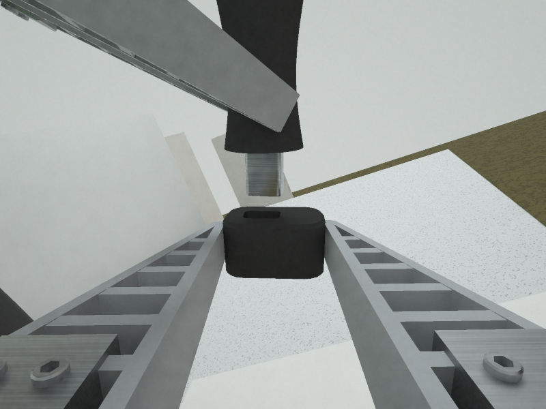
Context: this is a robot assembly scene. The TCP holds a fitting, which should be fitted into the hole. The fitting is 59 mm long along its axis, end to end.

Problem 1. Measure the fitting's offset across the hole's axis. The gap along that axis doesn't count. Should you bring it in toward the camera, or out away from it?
In toward the camera

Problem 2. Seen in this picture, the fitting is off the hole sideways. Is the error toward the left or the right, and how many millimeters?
Toward the right, 1.3 mm

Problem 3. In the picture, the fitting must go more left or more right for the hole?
More left
